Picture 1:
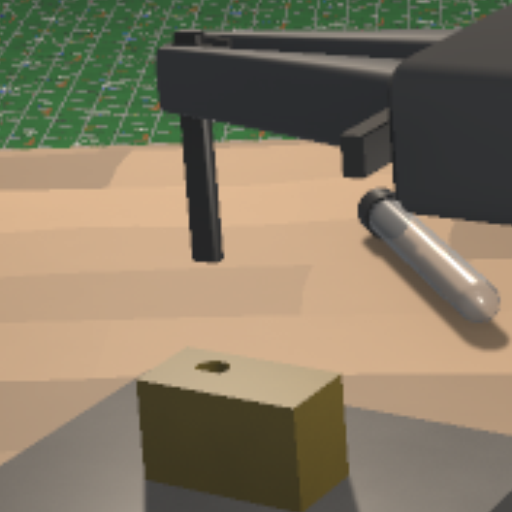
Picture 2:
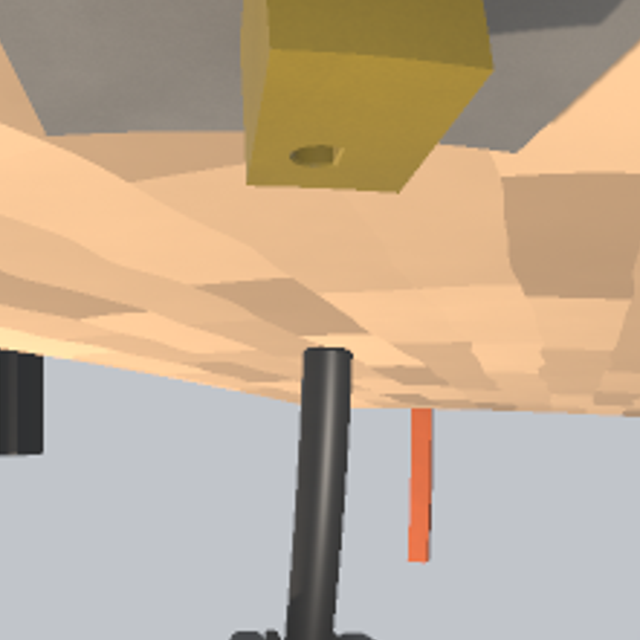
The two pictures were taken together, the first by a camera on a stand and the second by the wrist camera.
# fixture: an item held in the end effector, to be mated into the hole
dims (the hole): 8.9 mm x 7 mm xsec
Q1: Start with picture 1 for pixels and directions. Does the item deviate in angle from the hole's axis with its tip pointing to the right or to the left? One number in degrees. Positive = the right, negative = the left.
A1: 0
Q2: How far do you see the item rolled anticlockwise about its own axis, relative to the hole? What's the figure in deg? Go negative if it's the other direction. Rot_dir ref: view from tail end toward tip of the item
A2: 0
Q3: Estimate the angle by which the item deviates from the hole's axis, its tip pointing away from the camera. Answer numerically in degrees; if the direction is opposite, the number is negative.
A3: -3
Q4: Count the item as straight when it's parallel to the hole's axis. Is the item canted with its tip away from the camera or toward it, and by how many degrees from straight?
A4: Tip toward the camera, 3°
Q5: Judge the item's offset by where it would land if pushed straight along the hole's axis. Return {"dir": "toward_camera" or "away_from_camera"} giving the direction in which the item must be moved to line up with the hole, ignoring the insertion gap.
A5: {"dir": "away_from_camera"}
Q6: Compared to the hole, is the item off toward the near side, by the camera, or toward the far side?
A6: Toward the near side, 1.1 mm.
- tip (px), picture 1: (208, 260)
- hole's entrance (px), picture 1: (212, 367)
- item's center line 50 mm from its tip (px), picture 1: (192, 81)
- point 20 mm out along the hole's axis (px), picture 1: (207, 298)
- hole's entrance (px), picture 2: (321, 157)
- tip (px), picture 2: (332, 350)
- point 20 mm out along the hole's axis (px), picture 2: (326, 279)
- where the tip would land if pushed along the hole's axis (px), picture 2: (324, 153)
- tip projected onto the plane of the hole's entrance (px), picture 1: (217, 368)
